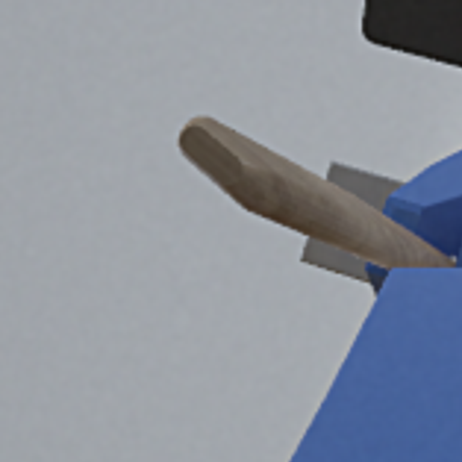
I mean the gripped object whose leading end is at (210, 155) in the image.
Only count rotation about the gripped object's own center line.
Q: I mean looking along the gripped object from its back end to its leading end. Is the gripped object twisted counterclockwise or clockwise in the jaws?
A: counterclockwise
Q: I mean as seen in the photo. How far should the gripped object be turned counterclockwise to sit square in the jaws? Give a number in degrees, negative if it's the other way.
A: 22
